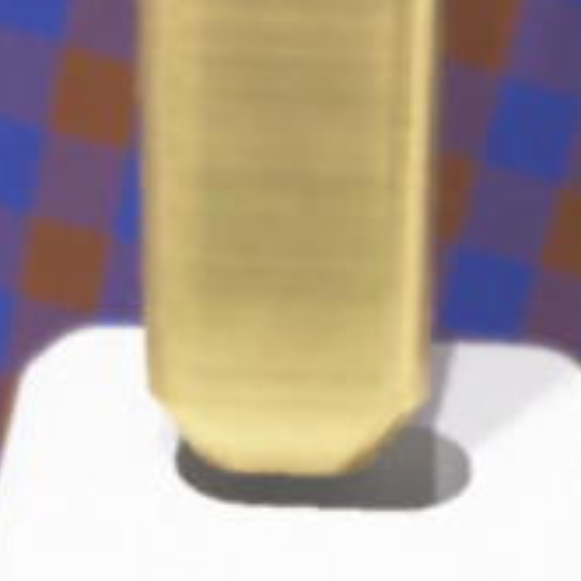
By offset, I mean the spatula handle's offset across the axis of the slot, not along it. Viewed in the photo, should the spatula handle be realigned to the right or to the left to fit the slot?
Right
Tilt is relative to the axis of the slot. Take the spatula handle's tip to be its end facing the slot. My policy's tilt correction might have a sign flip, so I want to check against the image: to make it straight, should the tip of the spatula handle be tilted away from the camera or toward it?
The tip should be tilted away from the camera.
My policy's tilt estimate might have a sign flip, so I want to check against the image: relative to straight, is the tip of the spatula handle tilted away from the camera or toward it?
The tip is tilted toward the camera.
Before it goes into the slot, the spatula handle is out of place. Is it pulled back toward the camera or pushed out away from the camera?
Pulled back
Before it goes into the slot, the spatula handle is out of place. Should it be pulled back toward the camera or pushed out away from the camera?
Pushed out
